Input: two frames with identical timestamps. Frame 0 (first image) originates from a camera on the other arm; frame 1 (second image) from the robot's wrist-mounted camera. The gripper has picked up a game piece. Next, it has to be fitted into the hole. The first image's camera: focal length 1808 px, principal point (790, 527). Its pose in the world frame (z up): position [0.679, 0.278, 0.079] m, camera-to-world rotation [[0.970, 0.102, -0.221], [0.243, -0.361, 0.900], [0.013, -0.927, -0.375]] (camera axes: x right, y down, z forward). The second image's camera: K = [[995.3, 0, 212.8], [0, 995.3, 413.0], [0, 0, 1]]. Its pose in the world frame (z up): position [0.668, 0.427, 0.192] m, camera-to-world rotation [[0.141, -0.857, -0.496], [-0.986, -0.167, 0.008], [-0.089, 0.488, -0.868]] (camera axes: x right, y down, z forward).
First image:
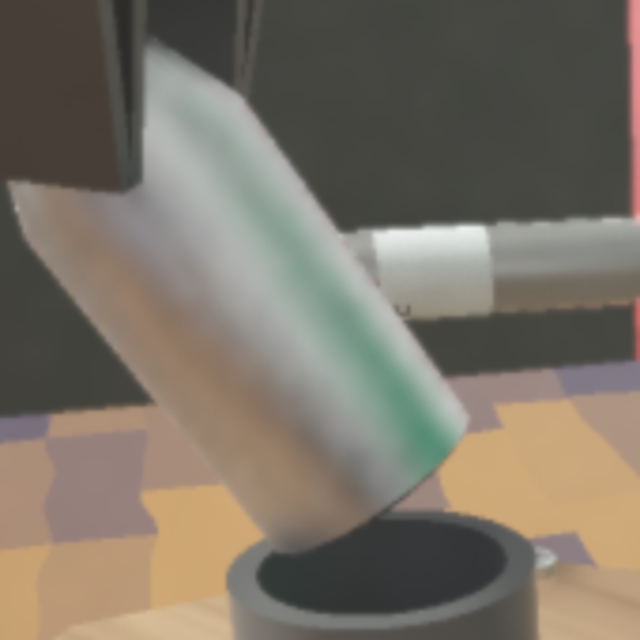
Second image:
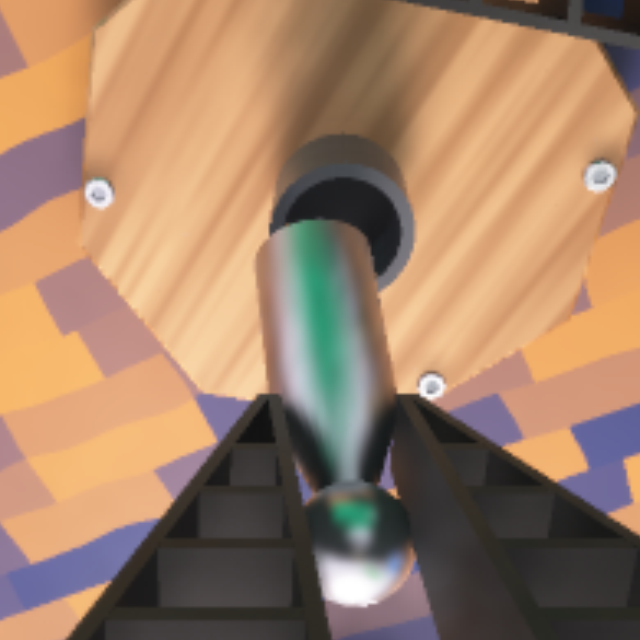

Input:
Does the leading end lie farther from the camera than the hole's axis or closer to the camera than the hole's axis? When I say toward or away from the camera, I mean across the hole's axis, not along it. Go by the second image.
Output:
farther
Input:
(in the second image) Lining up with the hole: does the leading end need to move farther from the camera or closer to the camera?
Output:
closer
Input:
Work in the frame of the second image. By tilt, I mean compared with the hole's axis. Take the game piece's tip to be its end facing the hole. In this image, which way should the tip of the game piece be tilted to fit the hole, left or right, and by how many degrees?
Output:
Right, 6 degrees
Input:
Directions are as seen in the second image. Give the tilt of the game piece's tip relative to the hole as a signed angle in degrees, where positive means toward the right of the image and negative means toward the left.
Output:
-6°
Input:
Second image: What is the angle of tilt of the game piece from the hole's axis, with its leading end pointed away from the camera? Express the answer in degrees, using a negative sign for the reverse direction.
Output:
-30
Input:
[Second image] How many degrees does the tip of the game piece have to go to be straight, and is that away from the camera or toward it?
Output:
30°, away from the camera
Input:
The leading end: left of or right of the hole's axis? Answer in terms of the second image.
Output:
left
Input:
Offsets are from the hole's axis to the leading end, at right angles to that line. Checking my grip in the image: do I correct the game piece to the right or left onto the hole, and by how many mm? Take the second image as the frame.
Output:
Right, 5.4 mm
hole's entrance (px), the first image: (383, 564)
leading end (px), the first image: (373, 482)
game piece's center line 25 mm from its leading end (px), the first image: (197, 250)
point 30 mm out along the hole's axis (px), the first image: (356, 226)
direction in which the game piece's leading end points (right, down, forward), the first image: [0.50, 0.77, 0.41]
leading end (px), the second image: (311, 256)
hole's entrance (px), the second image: (341, 235)
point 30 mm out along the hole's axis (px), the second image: (345, 299)
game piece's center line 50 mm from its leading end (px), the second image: (348, 509)
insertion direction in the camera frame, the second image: [0.09, -0.49, 0.87]
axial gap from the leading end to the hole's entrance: 5.6 mm
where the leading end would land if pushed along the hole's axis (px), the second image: (312, 246)
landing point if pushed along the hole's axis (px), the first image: (378, 540)
